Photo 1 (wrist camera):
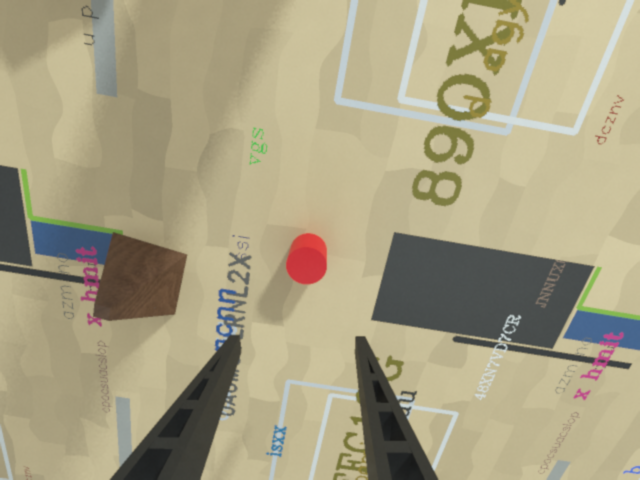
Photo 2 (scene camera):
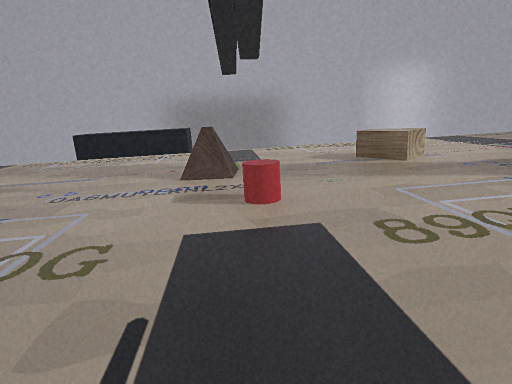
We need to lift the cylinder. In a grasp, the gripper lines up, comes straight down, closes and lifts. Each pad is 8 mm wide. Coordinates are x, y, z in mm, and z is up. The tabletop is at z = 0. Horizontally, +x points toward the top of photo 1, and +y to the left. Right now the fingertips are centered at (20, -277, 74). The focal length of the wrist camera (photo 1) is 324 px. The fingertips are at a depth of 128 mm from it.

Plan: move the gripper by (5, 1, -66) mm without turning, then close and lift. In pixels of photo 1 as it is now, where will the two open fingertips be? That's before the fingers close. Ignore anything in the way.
(267, 263) and (344, 264)

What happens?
It's held firmly, and lifts cleanly.
